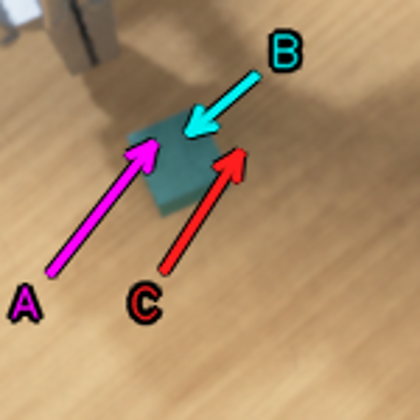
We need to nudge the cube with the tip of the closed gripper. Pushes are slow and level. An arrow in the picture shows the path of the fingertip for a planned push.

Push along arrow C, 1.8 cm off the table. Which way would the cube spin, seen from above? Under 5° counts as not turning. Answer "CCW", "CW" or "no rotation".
CCW

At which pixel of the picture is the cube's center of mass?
[179, 162]

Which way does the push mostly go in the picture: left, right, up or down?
up

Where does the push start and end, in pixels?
From [164, 270] to [239, 154]
